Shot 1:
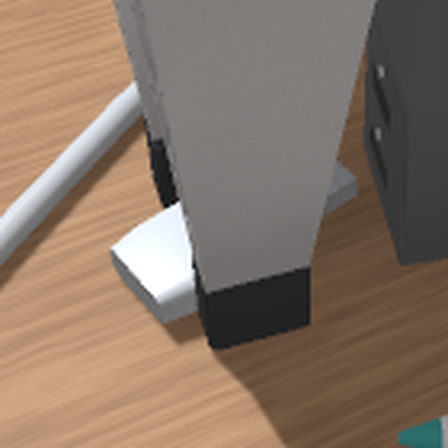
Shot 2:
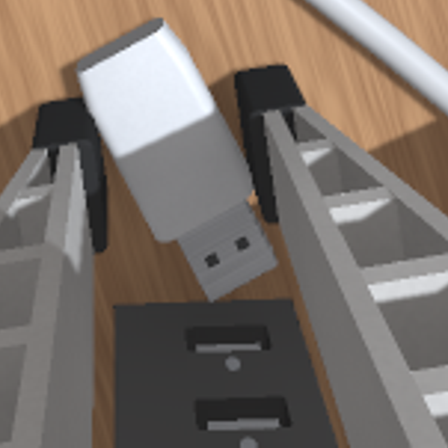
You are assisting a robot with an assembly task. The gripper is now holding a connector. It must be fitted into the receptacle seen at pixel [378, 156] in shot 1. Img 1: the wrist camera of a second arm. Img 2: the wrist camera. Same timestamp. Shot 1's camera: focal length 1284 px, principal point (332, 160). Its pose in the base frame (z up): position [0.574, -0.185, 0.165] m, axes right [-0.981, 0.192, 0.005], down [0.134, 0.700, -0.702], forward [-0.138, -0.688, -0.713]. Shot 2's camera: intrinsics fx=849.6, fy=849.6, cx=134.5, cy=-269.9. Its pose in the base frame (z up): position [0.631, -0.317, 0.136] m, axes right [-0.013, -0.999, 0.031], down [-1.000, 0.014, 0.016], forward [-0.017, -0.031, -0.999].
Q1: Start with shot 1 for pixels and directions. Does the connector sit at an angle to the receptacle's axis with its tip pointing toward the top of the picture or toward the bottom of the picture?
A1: up
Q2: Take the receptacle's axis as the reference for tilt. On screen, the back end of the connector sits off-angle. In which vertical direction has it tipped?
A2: Down
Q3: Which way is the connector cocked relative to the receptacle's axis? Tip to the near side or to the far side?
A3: far side
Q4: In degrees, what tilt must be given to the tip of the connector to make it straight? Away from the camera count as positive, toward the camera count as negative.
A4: -18°
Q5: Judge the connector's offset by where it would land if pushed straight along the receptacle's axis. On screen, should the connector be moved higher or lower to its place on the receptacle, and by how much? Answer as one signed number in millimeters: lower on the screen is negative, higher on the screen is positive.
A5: +0.8 mm
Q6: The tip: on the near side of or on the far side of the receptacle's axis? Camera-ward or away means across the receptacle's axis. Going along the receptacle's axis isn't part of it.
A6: far side
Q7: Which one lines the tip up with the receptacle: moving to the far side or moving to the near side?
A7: near side
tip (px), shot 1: (336, 166)
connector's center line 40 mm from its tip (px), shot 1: (140, 283)
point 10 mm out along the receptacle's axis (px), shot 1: (320, 164)
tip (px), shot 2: (242, 275)
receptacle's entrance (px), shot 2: (227, 338)
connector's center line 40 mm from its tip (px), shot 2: (122, 49)
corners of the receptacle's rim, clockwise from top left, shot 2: (184, 327), (266, 324), (272, 349), (187, 352)
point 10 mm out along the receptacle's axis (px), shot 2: (226, 272)
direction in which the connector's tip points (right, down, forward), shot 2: [0.47, 0.88, -0.01]
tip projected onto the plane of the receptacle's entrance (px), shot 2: (242, 317)
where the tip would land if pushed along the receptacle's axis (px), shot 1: (373, 161)
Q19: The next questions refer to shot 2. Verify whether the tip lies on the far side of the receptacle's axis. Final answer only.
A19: yes
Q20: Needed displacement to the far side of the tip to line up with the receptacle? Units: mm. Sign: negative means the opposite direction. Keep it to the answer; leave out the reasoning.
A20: -4.6
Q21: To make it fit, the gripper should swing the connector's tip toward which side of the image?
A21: Left
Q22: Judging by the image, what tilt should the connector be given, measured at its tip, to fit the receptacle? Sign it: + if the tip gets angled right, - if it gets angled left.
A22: -27°
